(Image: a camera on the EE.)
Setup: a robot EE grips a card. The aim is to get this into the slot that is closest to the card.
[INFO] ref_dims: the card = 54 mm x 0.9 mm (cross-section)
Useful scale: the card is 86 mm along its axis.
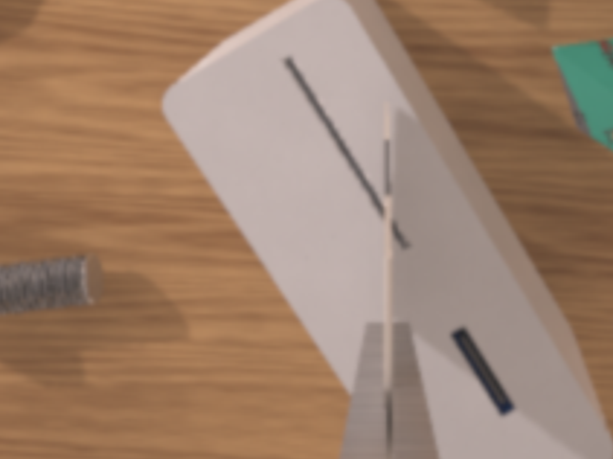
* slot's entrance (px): (348,156)
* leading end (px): (386,209)
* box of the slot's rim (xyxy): [285, 59, 408, 249]
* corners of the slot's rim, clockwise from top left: (285,63), (291,59), (408,246), (402,249)
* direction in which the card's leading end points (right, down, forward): [0.01, -0.26, 0.97]
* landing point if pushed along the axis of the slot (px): (386,208)

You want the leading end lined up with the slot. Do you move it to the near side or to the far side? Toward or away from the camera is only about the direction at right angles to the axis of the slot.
near side

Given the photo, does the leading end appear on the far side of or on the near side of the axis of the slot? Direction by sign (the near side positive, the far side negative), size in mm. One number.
-11.8

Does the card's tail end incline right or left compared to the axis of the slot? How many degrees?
right, 2°

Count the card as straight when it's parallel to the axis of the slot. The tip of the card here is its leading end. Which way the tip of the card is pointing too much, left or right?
It points too much to the left.

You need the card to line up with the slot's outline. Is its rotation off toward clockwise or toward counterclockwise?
It's off toward clockwise.

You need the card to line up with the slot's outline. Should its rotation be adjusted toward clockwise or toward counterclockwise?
It should be adjusted toward counterclockwise.

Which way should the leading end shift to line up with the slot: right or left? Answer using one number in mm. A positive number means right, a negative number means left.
-10.7

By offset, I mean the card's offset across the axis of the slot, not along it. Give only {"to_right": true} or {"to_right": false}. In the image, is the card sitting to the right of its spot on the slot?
{"to_right": true}

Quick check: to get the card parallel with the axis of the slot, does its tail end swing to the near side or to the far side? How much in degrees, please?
near side, 1°

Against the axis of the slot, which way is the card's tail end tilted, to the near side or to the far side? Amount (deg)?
far side, 1°
